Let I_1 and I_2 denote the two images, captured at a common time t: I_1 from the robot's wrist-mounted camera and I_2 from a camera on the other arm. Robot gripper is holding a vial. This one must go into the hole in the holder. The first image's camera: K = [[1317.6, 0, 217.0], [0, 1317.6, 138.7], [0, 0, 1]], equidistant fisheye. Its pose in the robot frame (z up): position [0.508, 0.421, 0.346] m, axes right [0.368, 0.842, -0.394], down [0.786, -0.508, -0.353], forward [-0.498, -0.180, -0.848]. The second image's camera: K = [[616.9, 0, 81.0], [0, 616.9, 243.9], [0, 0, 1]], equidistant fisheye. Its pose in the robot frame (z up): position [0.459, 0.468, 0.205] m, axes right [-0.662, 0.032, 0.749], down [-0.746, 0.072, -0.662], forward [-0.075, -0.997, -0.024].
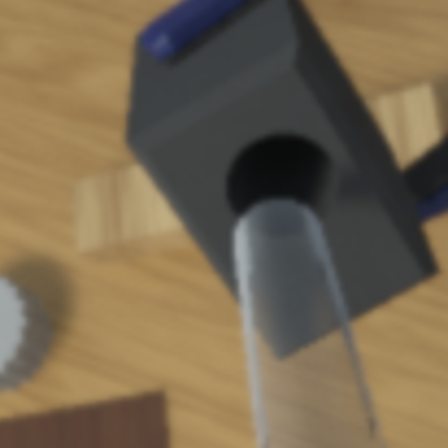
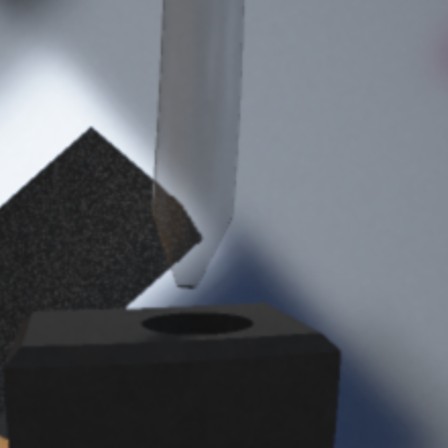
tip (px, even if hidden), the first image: [273, 214]
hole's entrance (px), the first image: [282, 185]
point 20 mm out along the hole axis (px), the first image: [296, 262]
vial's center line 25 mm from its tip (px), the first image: [290, 298]
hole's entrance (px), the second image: [197, 322]
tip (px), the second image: [186, 286]
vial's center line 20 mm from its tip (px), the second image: [198, 122]
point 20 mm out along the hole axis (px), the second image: [195, 155]
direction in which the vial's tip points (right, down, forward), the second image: [-0.06, 0.99, 0.12]
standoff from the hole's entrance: 4.2 mm
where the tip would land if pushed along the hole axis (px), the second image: [186, 319]
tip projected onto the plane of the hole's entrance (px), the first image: [271, 200]

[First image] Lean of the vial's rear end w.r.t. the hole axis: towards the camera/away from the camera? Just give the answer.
towards

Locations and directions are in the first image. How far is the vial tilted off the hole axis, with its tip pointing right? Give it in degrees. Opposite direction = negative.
-1

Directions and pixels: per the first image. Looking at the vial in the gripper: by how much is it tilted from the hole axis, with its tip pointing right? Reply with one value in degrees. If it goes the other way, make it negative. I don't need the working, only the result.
-1

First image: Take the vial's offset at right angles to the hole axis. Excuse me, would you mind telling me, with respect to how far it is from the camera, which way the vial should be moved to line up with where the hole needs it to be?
Nearer the camera

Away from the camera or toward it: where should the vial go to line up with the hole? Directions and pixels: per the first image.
Toward it

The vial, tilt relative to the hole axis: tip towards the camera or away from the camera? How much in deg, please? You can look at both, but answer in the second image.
2° away

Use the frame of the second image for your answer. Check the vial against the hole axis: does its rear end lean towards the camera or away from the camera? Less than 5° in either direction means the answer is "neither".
neither
